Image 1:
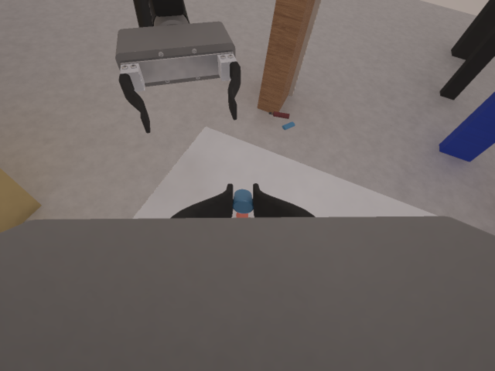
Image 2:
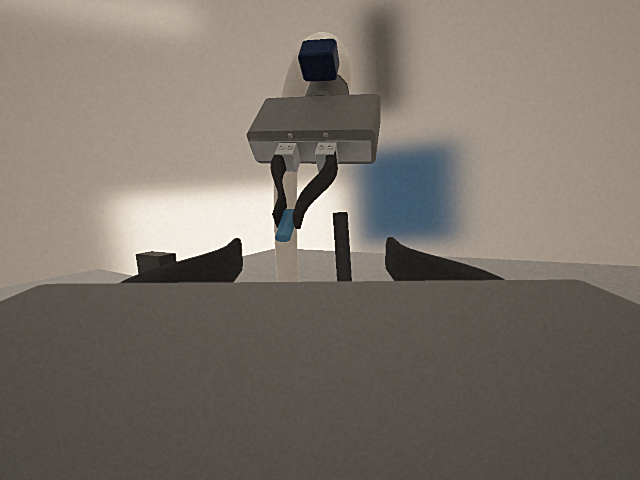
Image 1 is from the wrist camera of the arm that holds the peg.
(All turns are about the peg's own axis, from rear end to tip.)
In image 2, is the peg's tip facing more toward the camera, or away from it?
toward
